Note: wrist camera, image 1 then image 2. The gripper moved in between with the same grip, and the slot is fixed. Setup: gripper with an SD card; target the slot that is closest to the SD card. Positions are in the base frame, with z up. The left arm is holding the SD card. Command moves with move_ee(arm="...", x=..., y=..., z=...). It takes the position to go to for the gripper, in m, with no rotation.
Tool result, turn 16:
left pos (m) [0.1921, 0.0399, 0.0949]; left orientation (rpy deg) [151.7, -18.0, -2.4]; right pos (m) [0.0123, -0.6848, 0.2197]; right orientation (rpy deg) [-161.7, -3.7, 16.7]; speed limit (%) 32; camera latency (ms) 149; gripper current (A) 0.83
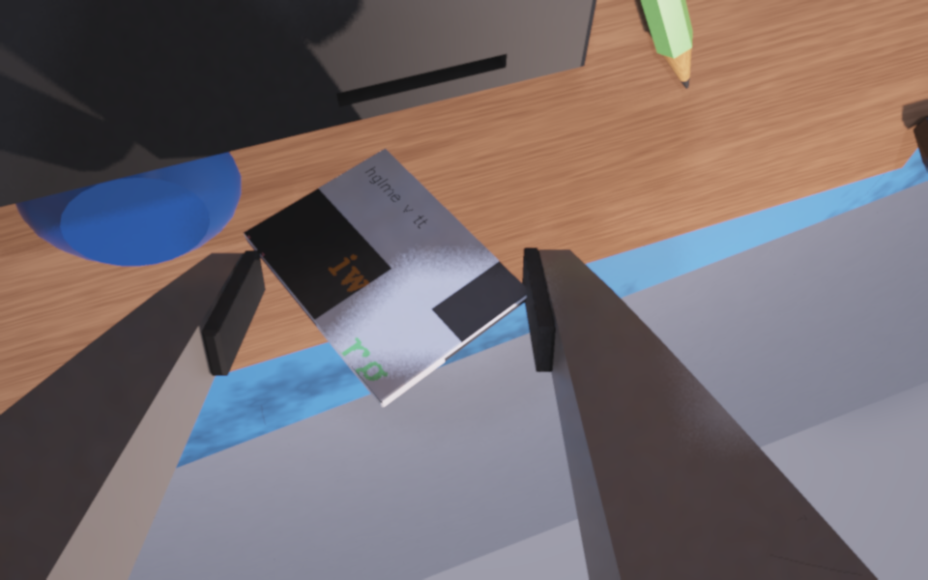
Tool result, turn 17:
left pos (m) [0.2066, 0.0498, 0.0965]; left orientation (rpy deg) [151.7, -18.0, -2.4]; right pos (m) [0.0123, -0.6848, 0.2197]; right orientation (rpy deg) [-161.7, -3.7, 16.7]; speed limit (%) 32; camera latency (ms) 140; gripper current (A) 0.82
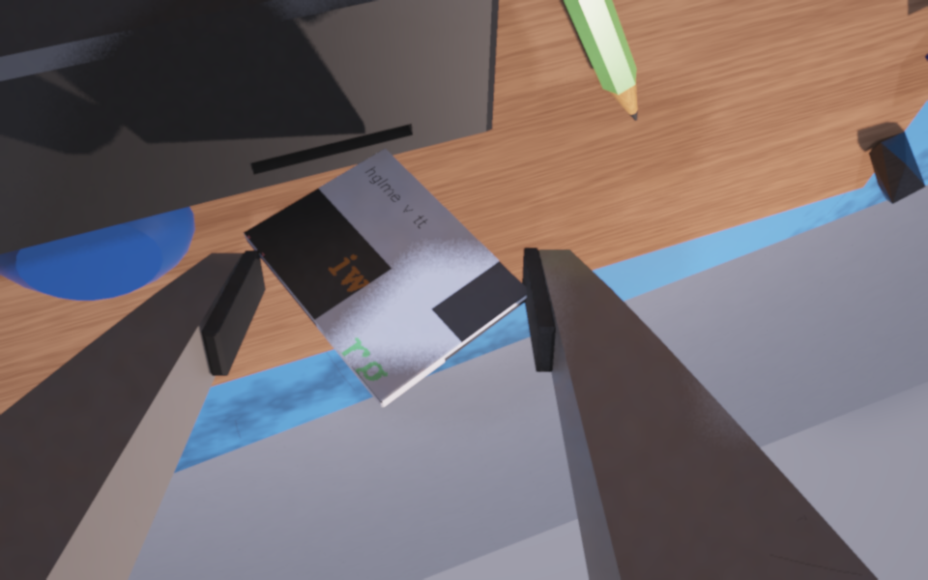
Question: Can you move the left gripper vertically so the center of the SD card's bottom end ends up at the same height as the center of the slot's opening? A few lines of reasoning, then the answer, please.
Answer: Now at [0.2066, 0.0498, 0.0965]
Move by [0.0000, 0.0000, -0.0072]
x: 0.2066 + 0.0000 = 0.2066
y: 0.0498 + 0.0000 = 0.0498
z: 0.0965 - 0.0072 = 0.0893
Answer: move_ee(arm="left", x=0.2066, y=0.0498, z=0.0893)
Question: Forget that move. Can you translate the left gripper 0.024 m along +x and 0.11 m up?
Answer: move_ee(arm="left", x=0.2306, y=0.0498, z=0.2065)
